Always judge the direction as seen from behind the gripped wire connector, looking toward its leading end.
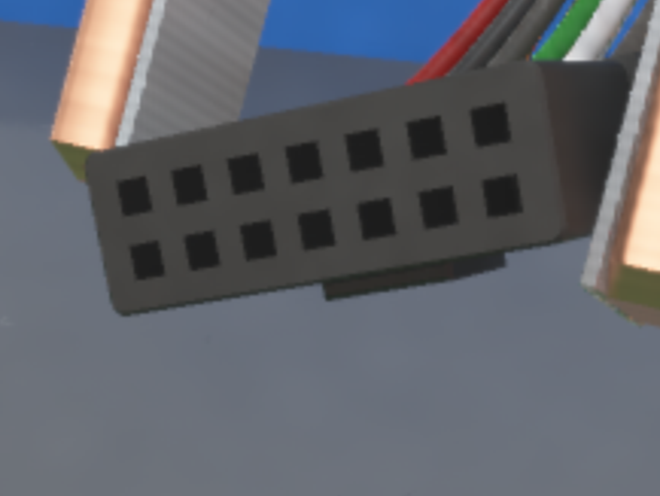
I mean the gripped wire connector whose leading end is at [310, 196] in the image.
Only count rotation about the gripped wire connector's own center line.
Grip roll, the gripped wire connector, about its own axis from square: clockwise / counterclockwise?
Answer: Clockwise
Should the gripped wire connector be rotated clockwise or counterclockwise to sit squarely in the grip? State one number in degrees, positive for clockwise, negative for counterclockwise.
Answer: -20
